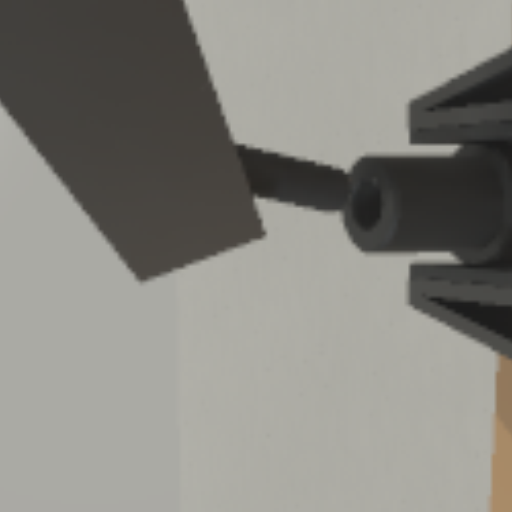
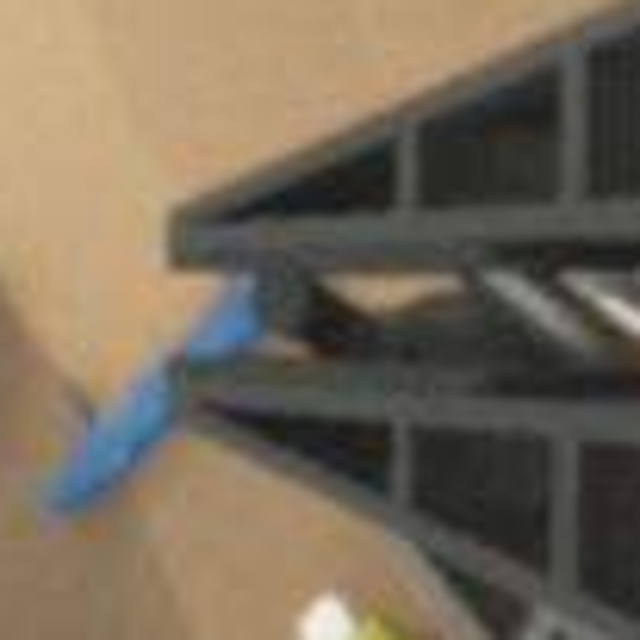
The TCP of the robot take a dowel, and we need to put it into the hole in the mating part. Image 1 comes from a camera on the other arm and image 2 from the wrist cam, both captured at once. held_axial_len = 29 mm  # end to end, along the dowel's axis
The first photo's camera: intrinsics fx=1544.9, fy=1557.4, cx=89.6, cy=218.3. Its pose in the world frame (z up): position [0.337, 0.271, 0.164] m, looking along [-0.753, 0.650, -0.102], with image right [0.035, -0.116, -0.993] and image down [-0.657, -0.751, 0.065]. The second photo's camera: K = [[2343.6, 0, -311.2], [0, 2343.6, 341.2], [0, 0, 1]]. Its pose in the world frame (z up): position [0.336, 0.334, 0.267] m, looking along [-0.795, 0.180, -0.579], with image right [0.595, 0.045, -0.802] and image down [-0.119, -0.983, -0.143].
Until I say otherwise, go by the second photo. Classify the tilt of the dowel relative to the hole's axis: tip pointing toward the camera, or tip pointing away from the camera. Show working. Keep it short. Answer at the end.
Tip at (376, 348)
20 mm back along its center line: (312, 315)
If it were straight, that would be at (269, 350)
The difference has a component of 42.1 px toward the camera
At about 14.27 px/mm, that's 42.1 / 14.27 = 3.0 mm
Its tail end leans asin(3.0 / 20) = 9° that way, so its tip points away from the camera
Final answer: Away

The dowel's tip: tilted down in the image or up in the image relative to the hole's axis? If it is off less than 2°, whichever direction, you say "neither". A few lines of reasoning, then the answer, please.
Tip at (376, 348)
20 mm back along its center line: (312, 315)
If it were straight, that would be at (269, 350)
The difference has a component of 33.3 px up in the image
At about 14.93 px/mm, that's 33.3 / 14.93 = 2.2 mm
Its tail end leans asin(2.2 / 20) = 6° that way, so its tip points down in the image
Final answer: Down
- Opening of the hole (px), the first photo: (366, 204)
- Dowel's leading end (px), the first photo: (339, 191)
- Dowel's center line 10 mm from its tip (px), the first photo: (253, 171)
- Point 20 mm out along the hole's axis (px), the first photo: (182, 204)
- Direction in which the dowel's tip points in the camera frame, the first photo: [0.87, 0.17, 0.46]
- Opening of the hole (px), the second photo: (389, 369)
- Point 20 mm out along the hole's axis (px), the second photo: (285, 373)
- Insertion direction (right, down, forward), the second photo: [0.60, 0.00, 0.80]
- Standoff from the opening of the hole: 2.4 mm
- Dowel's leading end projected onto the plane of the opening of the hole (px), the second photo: (388, 348)
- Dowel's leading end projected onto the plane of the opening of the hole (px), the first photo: (359, 191)

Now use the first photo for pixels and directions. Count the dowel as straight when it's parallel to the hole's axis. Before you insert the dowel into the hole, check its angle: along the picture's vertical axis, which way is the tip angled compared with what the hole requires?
Down

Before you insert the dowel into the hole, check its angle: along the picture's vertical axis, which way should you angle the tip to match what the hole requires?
Up
